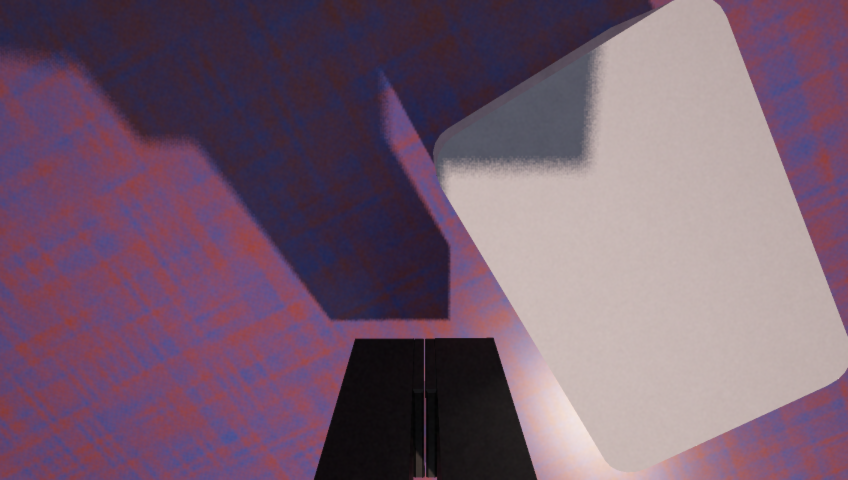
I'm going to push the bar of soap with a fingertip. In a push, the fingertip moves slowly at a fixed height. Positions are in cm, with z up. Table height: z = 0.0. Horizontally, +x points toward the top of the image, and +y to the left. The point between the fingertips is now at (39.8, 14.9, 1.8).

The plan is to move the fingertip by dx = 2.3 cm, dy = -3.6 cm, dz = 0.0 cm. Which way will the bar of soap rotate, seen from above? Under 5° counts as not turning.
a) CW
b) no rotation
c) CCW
b
